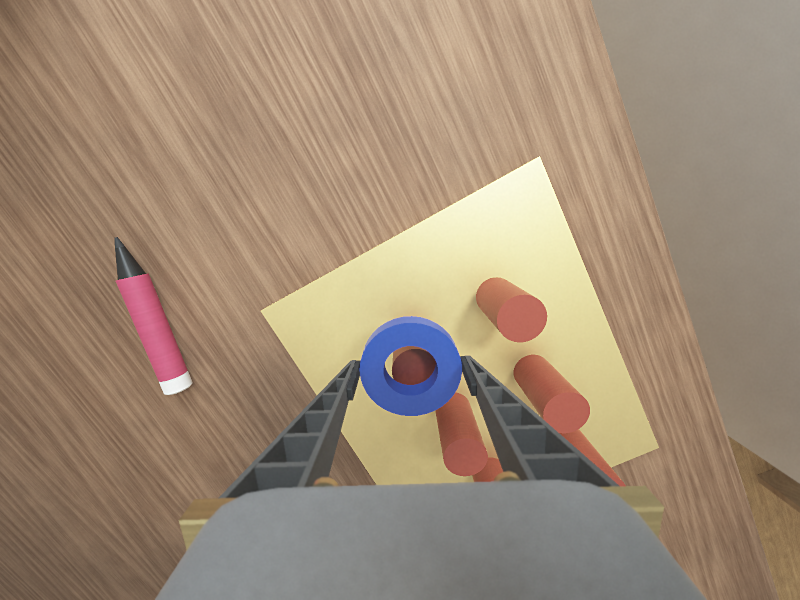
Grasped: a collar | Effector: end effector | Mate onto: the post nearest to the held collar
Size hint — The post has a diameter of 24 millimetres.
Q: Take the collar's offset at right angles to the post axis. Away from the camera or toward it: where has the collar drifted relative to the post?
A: Toward it
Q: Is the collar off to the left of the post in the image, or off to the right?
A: It's off to the left.
